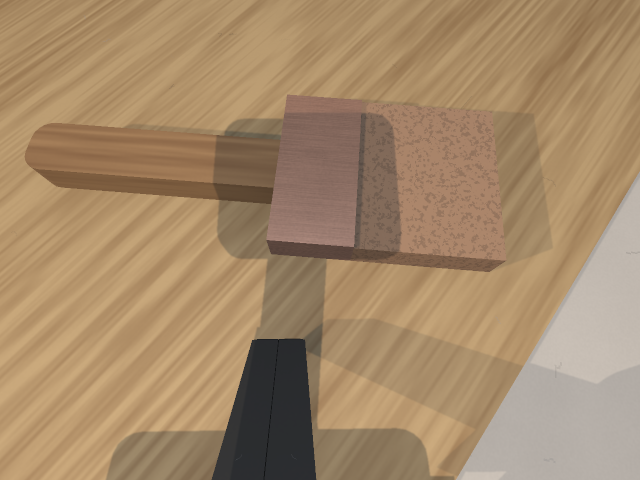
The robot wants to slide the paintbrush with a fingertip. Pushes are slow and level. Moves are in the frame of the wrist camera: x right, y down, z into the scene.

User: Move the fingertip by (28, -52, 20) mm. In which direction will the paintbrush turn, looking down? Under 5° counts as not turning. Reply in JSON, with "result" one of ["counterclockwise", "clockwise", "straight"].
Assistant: {"result": "counterclockwise"}
